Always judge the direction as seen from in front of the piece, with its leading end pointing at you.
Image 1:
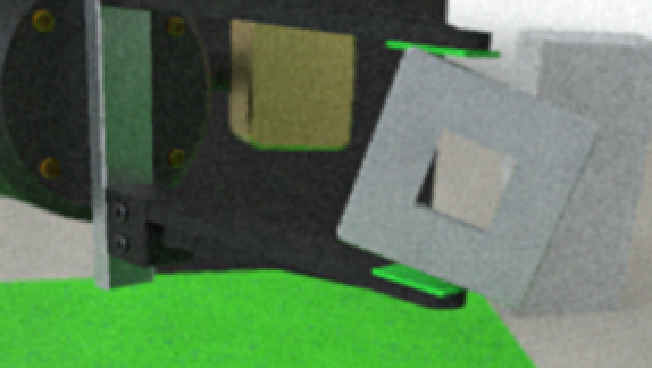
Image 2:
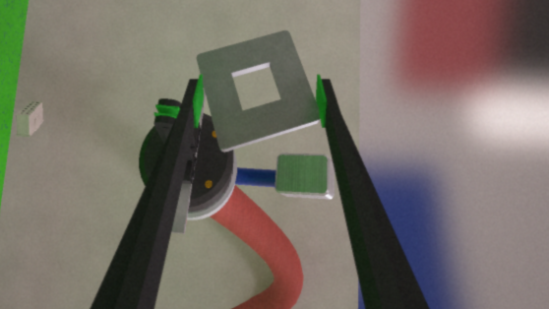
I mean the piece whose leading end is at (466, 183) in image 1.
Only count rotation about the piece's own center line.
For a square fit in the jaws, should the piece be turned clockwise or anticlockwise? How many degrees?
anticlockwise, 17°

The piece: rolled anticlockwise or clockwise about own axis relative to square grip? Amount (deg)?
clockwise, 17°
